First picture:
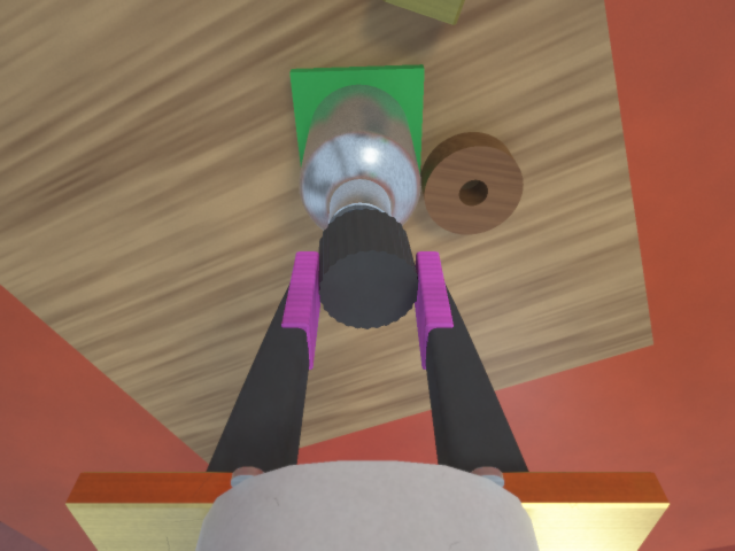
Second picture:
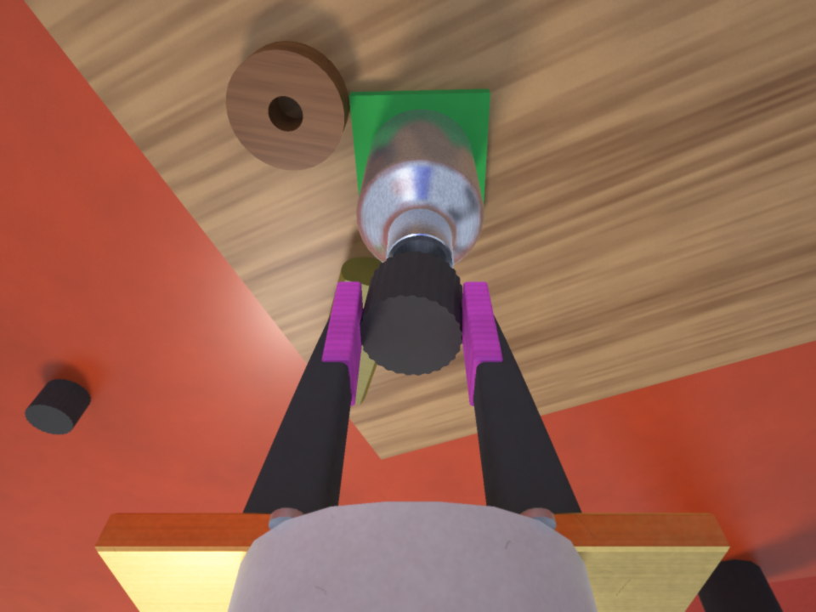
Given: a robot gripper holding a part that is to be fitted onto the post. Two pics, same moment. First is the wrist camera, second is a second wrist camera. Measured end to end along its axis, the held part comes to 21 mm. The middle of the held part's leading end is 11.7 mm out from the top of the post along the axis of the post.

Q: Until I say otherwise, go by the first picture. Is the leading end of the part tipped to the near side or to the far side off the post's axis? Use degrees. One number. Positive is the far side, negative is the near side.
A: -0.3
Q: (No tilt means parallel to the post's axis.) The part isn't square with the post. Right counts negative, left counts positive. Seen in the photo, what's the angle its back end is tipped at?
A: -3.5°
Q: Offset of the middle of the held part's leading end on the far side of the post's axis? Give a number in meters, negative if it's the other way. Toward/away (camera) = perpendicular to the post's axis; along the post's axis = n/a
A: -0.0018
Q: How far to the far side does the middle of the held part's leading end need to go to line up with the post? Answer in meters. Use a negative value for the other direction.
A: 0.0018
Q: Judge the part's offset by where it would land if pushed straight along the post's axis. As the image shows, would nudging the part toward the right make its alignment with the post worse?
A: Yes
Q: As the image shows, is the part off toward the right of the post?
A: Yes
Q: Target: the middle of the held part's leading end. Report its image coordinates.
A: [363, 247]
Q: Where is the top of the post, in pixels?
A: [360, 232]
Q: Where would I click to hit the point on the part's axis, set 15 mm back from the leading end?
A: [367, 278]
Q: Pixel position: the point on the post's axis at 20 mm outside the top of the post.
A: [360, 269]
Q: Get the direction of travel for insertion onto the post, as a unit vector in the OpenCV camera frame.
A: [-0.02, -0.60, 0.80]
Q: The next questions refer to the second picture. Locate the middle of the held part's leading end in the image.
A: [416, 291]
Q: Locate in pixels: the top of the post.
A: [419, 264]
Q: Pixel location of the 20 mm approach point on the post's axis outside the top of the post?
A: [419, 303]
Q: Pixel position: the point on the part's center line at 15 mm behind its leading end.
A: [411, 323]
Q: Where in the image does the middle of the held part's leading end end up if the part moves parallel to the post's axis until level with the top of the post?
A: [416, 269]
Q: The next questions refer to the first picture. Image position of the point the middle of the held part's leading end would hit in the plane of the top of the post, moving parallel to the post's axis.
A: [363, 227]
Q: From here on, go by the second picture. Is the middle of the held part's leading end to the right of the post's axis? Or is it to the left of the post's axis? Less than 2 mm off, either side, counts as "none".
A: none
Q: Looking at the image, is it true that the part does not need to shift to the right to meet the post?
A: No
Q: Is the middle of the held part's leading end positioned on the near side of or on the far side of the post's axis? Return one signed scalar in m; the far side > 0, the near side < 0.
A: 0.0018
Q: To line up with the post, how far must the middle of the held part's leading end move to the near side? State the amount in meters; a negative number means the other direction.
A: 0.0018
